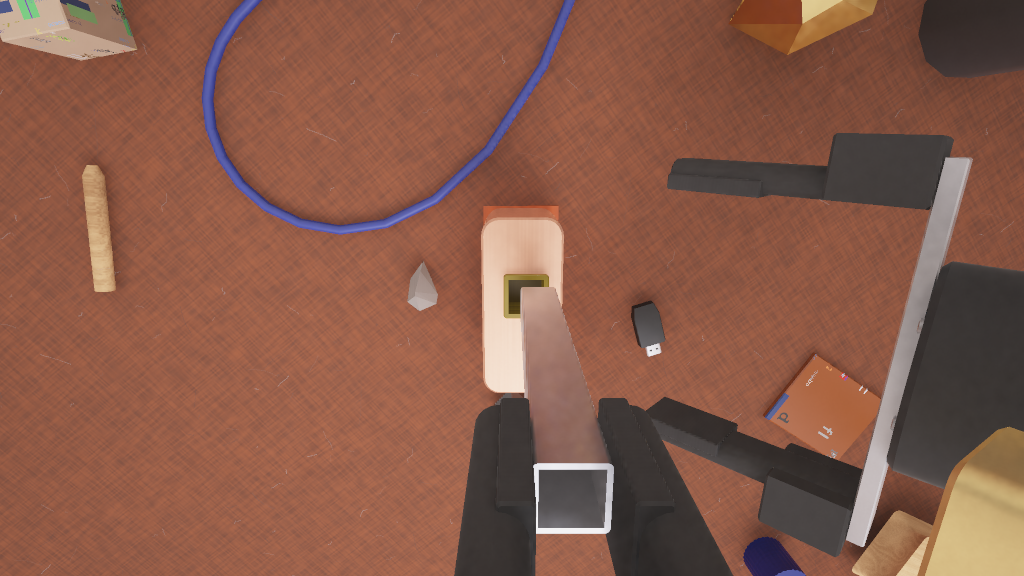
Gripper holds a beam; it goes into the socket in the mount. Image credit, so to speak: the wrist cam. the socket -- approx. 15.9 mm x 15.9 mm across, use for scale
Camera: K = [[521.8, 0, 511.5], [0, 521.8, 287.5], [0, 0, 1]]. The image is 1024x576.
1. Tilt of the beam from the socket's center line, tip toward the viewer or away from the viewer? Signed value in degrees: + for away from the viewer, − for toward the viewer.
0
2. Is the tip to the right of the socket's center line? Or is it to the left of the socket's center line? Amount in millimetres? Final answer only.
right, 4.8 mm
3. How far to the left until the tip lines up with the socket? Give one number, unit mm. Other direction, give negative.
4.8
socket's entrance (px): (526, 297)
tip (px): (538, 303)
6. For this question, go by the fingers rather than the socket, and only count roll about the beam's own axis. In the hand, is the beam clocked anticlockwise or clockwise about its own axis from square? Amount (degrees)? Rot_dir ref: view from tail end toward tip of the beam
0°
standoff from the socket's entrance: 11.9 mm
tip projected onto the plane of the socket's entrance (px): (536, 296)
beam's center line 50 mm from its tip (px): (545, 345)
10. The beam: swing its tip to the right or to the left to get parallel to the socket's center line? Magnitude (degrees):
0°
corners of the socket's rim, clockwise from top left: (508, 279), (544, 279), (543, 314), (508, 314)
